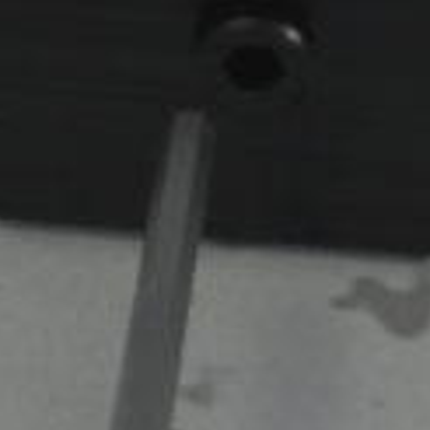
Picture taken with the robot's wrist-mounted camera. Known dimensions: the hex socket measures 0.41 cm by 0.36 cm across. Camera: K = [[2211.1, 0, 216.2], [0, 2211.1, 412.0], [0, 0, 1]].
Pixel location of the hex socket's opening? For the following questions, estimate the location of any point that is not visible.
[253, 71]

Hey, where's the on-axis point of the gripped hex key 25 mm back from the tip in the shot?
[146, 393]

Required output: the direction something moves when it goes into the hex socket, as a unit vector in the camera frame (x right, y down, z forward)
[0.02, -0.70, 0.71]

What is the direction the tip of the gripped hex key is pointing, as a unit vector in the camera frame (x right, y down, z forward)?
[0.09, -0.70, 0.71]

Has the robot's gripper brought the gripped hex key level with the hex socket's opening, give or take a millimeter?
No

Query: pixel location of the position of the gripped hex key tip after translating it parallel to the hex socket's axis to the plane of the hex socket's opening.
[193, 73]

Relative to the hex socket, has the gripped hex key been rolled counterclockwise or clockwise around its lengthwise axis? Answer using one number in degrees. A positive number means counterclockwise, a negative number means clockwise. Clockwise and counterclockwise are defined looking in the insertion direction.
6

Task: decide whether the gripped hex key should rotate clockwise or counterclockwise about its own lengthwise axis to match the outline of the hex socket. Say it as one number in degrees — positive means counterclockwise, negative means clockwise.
-6
